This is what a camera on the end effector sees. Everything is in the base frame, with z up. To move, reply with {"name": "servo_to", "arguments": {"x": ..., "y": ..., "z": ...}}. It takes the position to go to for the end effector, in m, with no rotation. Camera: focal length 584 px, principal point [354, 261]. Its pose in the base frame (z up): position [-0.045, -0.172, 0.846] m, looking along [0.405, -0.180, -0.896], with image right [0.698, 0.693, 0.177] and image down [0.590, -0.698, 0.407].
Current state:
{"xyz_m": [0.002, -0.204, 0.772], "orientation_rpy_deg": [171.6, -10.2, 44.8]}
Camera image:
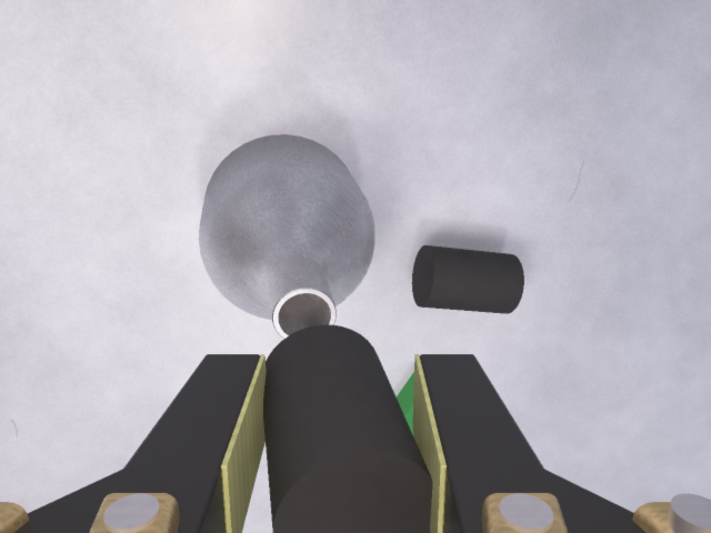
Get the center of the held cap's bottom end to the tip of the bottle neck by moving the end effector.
{"name": "servo_to", "arguments": {"x": 0.004, "y": -0.206, "z": 0.746}}
